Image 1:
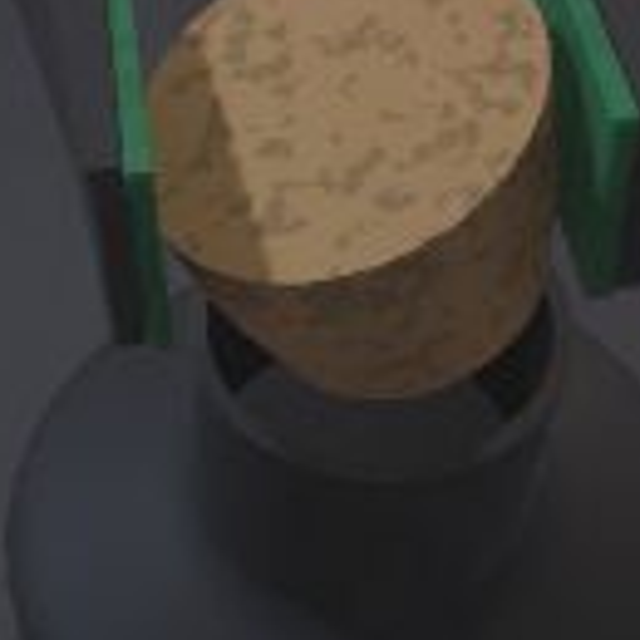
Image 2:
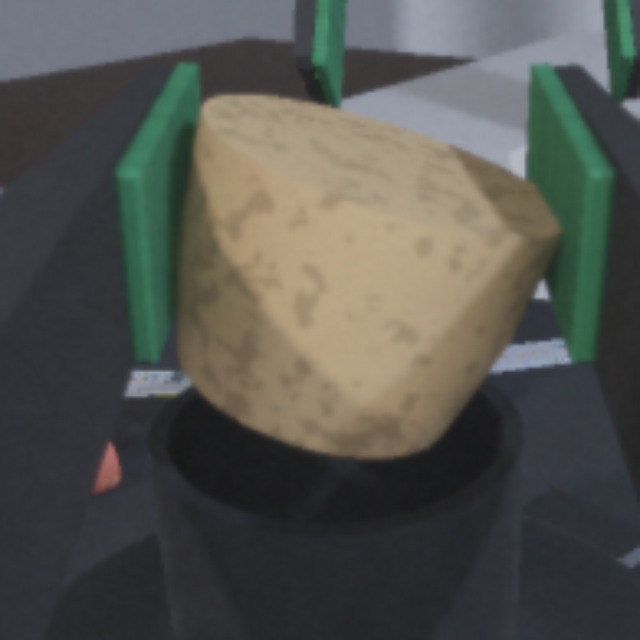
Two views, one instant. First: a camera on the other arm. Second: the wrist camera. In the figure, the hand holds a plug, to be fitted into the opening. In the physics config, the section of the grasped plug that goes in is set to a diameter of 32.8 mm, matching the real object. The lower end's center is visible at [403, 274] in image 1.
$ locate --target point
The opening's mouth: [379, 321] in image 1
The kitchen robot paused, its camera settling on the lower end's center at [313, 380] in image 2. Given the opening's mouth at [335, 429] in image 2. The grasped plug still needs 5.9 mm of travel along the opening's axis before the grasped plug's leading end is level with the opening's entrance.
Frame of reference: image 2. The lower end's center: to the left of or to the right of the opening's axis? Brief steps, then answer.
Lower end at [313, 380], opening at [335, 429]
Gap along the axis ≈ 5.9 mm
Pushed straight in, it lands at [316, 431]
Its miss has a component of 19.2 px to the left
Scale that way ≈ 10.2 px/mm
Offset = 19.2 / 10.2 = 1.9 mm
=> left

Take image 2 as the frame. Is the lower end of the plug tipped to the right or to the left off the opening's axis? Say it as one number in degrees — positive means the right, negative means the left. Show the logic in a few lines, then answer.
Lower end at [313, 380]
20 mm back along its center line: [375, 194]
If it were straight, that would be at [303, 186]
The difference has a component of 72.1 px to the right
At about 10.98 px/mm, that's 72.1 / 10.98 = 6.6 mm
Its top leans asin(6.6 / 20) = 19° that way, so its lower end points to the left
=> -19
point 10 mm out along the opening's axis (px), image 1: [387, 248]
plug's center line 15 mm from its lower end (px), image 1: [360, 168]
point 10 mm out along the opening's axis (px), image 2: [330, 340]
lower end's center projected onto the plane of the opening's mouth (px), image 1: [398, 315]

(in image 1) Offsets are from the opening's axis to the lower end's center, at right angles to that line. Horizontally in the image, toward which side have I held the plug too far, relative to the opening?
The right.

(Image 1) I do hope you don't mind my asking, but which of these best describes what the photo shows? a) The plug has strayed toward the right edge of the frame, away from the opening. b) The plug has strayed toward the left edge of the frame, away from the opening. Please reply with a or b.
a
